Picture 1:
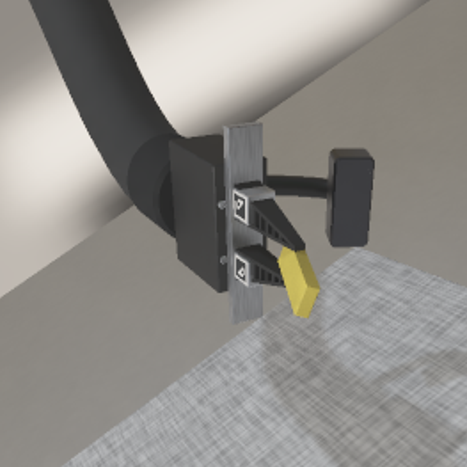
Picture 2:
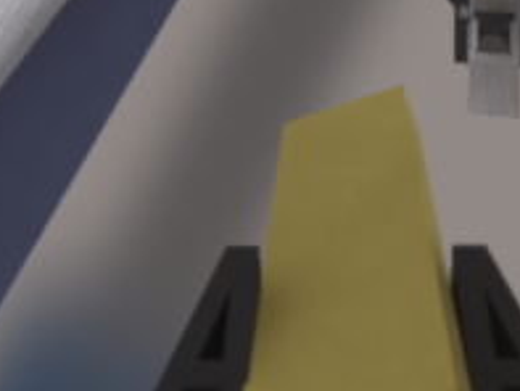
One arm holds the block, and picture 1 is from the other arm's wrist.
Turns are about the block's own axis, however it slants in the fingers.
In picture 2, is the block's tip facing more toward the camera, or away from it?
away

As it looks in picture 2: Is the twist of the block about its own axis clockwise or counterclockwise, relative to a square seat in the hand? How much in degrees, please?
counterclockwise, 18.5 degrees

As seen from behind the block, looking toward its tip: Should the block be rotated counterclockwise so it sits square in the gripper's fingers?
no

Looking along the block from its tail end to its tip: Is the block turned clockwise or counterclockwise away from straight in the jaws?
counterclockwise

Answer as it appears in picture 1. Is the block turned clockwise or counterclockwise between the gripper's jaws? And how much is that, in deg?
clockwise, 18.5 degrees
